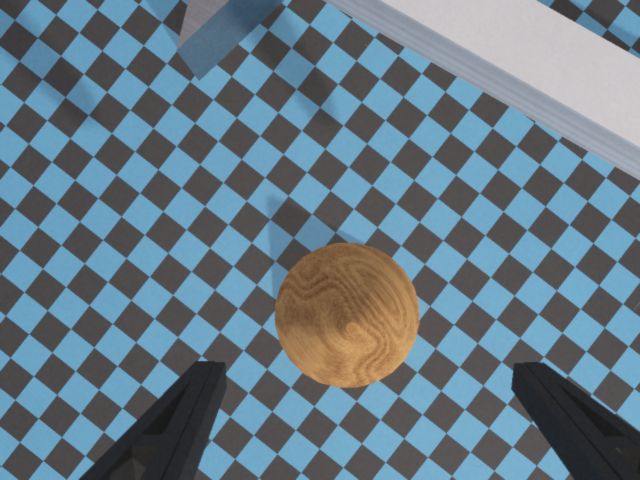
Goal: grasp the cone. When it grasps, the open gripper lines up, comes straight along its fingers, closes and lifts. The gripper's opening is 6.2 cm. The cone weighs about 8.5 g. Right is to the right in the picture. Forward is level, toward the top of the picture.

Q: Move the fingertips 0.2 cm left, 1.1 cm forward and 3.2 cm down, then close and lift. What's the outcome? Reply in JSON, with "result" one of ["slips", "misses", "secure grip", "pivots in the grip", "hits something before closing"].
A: {"result": "slips"}

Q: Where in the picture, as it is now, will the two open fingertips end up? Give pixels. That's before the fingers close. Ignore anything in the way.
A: [241, 306] and [459, 306]

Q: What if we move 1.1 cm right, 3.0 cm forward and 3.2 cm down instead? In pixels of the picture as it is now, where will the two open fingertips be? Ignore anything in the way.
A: [286, 238] and [504, 238]

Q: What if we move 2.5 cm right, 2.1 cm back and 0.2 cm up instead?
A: [339, 474] and [631, 475]

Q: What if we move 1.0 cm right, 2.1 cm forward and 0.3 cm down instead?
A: [272, 275] and [549, 276]

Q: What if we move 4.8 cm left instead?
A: [6, 374] and [289, 375]
